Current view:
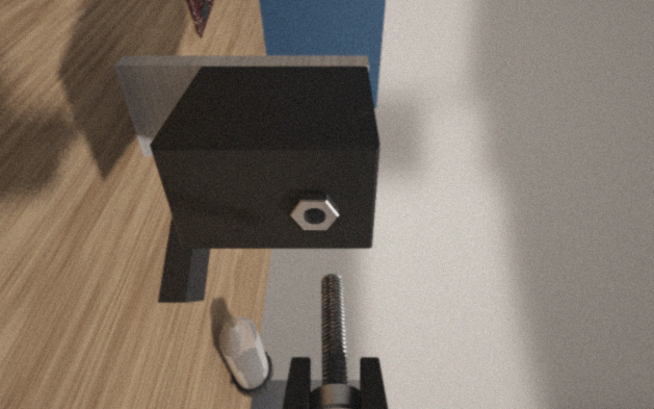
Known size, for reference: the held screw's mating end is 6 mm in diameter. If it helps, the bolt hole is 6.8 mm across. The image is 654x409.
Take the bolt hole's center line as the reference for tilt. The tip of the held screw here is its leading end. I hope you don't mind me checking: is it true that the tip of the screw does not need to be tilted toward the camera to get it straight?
Yes
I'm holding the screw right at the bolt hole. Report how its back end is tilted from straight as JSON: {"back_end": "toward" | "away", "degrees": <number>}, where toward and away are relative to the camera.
{"back_end": "away", "degrees": 1.7}
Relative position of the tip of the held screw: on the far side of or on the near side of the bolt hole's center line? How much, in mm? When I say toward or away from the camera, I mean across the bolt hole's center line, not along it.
11.6 mm to the far side
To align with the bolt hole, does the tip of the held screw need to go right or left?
left
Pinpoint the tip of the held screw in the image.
(331, 279)
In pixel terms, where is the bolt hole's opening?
(314, 216)
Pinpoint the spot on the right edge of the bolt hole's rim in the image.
(326, 216)
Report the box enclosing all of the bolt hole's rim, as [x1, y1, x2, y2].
[302, 208, 326, 224]
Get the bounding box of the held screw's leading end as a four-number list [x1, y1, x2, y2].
[321, 273, 341, 285]
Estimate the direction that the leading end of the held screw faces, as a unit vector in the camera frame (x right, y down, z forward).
[-0.03, -0.56, 0.82]
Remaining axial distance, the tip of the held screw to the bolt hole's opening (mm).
12.3 mm
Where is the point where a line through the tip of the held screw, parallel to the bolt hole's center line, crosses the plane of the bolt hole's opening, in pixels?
(331, 243)
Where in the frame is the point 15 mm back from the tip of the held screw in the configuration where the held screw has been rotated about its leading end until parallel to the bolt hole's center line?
(331, 333)
